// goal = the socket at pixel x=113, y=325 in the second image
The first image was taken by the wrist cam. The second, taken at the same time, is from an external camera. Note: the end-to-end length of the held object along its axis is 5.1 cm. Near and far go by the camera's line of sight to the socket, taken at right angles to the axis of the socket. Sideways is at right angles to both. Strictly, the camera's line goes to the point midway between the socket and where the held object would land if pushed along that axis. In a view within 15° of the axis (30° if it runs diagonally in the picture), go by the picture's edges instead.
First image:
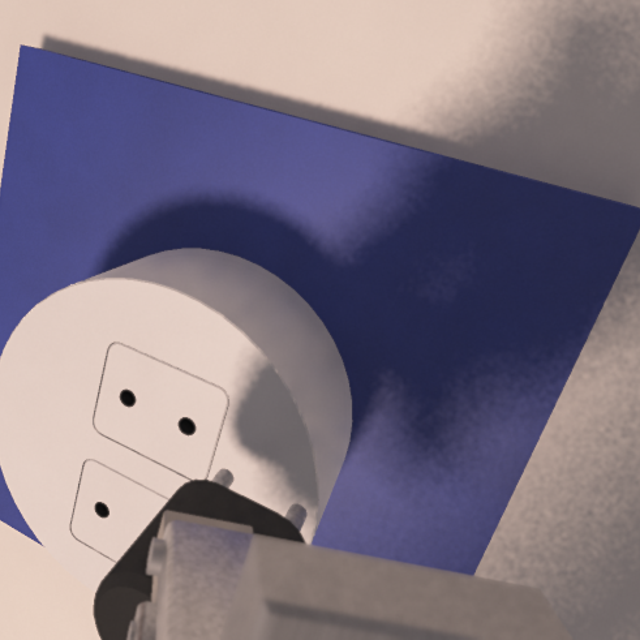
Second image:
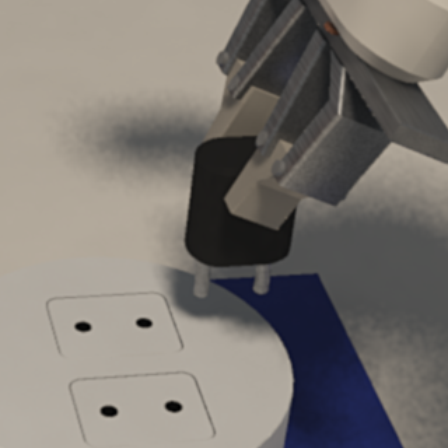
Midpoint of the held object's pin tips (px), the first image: [261, 493]
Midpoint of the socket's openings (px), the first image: [156, 412]
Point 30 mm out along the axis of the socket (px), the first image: [97, 464]
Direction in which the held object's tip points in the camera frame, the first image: [0.41, -0.19, 0.89]
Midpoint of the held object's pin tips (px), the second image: [230, 292]
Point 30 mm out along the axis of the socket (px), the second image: [122, 244]
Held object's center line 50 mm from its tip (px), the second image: [249, 154]
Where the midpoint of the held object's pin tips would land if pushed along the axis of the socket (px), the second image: [226, 320]
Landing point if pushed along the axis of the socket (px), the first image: [274, 471]
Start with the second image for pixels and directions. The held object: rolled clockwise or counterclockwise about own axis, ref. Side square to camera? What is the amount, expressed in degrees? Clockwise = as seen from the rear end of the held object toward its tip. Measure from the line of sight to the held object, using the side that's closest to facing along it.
Counterclockwise, 20 degrees
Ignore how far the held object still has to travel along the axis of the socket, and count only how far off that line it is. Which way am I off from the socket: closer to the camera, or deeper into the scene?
Deeper into the scene.
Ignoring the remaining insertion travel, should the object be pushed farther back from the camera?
No.
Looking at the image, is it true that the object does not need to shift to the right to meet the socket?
Yes
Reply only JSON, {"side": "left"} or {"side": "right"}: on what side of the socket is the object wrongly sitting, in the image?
{"side": "right"}
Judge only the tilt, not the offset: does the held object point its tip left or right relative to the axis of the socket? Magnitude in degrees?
0 degrees
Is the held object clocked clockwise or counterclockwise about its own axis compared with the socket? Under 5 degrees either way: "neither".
neither
